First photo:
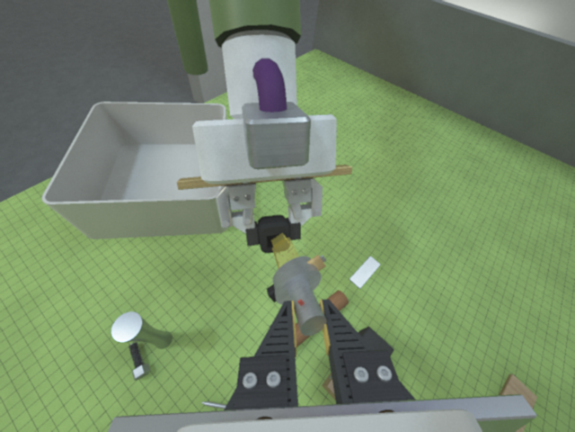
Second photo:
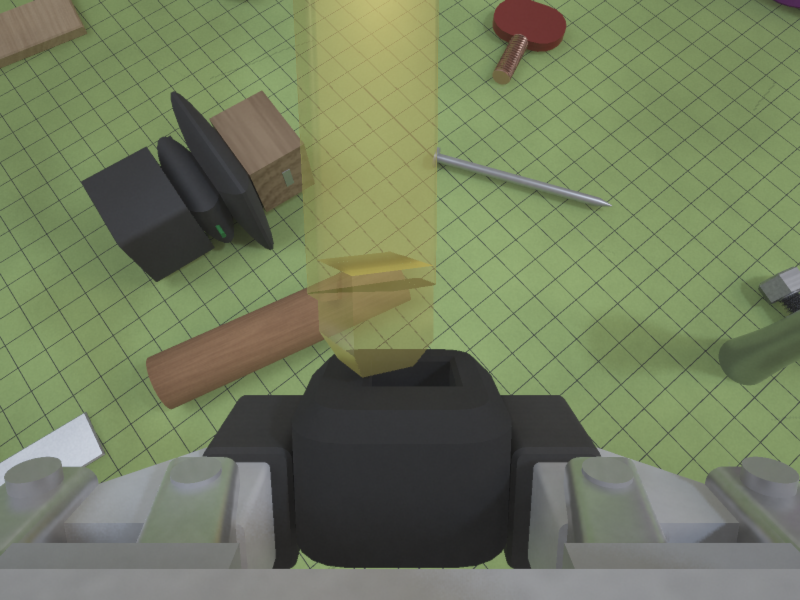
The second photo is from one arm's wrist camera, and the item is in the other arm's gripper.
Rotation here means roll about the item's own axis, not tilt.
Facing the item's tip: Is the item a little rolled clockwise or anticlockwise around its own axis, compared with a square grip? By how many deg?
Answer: 31 degrees clockwise

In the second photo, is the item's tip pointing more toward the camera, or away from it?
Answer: Away

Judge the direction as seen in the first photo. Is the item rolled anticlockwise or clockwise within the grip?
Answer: Anticlockwise

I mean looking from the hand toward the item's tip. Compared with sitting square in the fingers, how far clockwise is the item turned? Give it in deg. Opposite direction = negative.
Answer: -31

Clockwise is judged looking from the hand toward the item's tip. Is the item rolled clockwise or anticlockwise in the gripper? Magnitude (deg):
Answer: 31 degrees anticlockwise
